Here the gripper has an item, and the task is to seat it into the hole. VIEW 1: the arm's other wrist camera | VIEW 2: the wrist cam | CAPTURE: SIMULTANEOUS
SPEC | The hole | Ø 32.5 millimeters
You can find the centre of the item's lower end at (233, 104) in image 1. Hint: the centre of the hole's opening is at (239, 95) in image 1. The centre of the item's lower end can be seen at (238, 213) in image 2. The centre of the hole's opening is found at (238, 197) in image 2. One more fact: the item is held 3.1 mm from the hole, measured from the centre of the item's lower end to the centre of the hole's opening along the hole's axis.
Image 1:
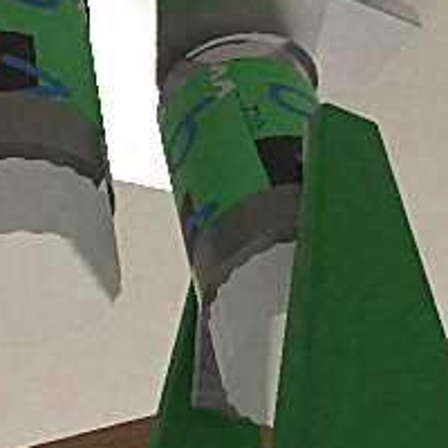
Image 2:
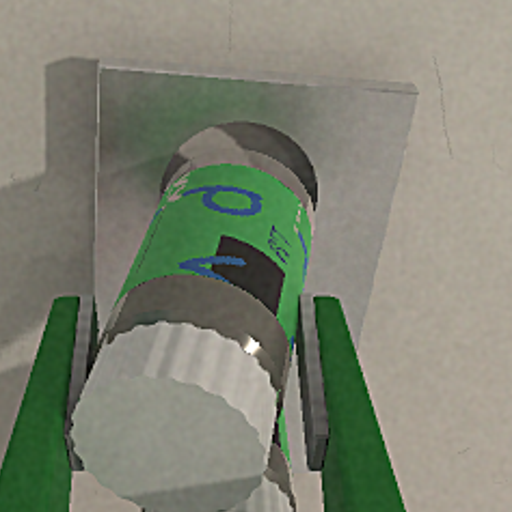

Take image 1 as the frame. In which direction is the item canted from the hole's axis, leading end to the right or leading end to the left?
left

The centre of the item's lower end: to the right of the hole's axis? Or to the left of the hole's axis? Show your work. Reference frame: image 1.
Leading end at (233, 104), hole at (239, 95)
Gap along the axis ≈ 3.1 mm
Pushed straight in, it lands at (230, 92)
Its miss has a component of 7.8 px to the left
Scale that way ≈ 5.0 px/mm
Offset = 7.8 / 5.0 = 1.6 mm
Answer: left

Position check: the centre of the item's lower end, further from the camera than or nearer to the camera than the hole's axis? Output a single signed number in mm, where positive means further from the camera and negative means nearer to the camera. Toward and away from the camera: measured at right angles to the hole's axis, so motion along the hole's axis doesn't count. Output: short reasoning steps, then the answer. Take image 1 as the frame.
Image 1: leading end at (233, 104), hole at (239, 95)
Image 2: leading end at (238, 213), hole at (238, 197)
Let g be the gap along the axis, d the offset away from image 1's camera, and s the offset to the right in image 1
s ≈ -1.6 mm
In image 1 it looks 1.4 mm out along the axis: 0.74 g + 0.67 d = 1.4
In image 2 it looks -0.3 mm across the axis (right is positive): 0.86 d - 0.51 s = -0.3
Solving: g = 3.1 mm, d = -1.3 mm
Answer: -1.3

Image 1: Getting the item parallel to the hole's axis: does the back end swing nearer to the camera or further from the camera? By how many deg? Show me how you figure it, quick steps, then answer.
If it were straight, the item would be seen about 48° from end-on
It's seen about 36° from end-on
Its back end leans 48 - 36 = 12° nearer to the camera, so its leading end points further from the camera
Answer: 12° further
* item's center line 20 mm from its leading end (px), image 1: (255, 166)
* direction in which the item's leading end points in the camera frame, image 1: [-0.23, -0.68, 0.70]
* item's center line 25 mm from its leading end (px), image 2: (217, 284)
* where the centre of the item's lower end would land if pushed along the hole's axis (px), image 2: (238, 206)

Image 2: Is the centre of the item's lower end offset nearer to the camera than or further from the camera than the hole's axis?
further

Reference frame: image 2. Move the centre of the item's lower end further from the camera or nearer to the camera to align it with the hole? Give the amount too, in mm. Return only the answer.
2.0 mm nearer
